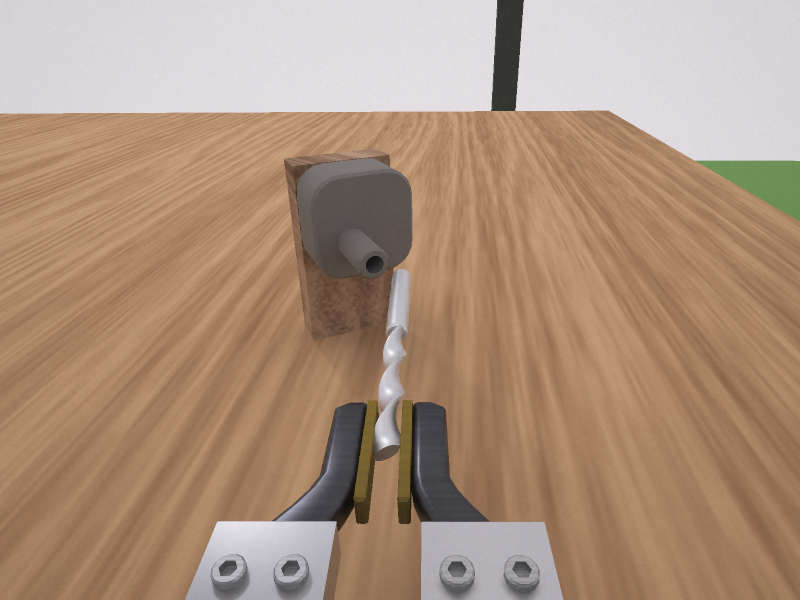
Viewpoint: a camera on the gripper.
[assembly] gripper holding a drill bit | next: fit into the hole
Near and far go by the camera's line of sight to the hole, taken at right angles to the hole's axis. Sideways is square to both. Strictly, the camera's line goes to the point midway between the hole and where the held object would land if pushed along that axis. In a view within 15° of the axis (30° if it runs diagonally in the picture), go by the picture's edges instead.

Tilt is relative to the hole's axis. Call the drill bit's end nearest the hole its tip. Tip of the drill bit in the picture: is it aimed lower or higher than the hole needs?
higher
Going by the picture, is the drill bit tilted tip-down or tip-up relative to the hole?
tip-up
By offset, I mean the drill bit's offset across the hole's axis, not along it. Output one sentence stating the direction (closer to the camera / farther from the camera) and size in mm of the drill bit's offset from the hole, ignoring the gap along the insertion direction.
The drill bit is 3.6 mm farther from the camera.
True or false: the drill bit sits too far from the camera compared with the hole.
True
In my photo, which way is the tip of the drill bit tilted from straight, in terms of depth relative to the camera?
Away from the camera
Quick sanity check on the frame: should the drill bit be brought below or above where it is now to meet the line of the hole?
Below
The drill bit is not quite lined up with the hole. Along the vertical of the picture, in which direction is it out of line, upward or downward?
Upward
